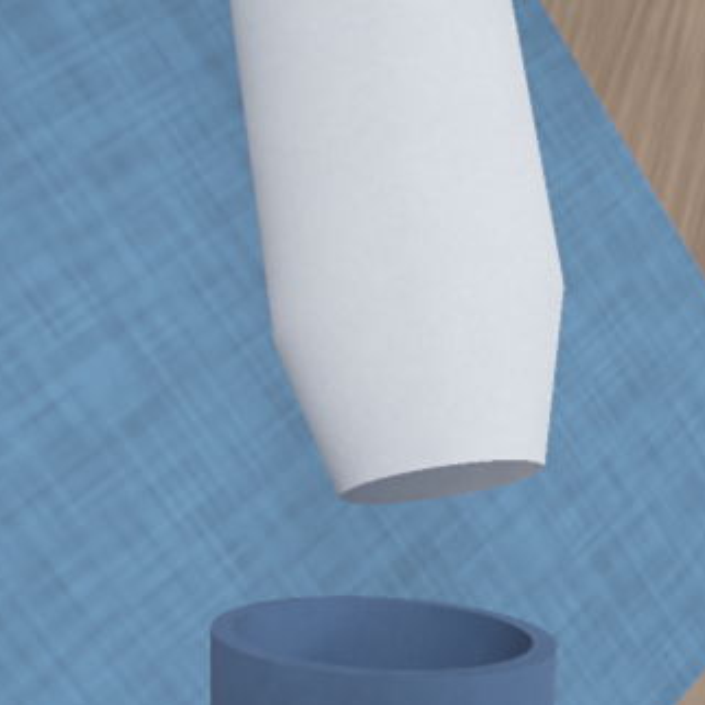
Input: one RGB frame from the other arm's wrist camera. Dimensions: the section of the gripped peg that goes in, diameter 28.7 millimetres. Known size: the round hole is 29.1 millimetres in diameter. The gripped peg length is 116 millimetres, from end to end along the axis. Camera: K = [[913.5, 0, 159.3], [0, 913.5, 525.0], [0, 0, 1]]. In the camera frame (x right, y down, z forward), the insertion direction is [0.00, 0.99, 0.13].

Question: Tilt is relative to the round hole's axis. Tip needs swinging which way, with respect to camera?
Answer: Away from the camera.

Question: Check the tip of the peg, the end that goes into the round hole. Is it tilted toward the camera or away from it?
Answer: Toward the camera

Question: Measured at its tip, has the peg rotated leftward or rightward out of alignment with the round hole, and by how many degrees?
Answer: Rightward, 10°

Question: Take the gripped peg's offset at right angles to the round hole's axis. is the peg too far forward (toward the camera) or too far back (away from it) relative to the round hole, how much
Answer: too far back, 3.5 mm

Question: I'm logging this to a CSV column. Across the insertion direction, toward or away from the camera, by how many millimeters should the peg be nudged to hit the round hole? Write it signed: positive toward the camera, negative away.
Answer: 3.5

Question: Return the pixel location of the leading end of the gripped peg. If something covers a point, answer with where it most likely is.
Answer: [438, 484]

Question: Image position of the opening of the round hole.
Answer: [376, 629]

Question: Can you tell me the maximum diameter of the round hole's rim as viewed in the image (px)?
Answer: 302 px

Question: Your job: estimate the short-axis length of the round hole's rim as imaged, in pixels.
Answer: 68 px

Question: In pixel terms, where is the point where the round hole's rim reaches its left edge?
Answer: [233, 620]

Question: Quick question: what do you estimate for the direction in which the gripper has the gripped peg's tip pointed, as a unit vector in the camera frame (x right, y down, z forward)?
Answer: [0.10, 0.98, -0.16]

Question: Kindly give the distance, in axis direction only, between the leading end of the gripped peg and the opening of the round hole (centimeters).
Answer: 1.44 cm

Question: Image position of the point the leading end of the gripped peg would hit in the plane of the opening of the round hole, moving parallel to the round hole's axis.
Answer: [433, 624]
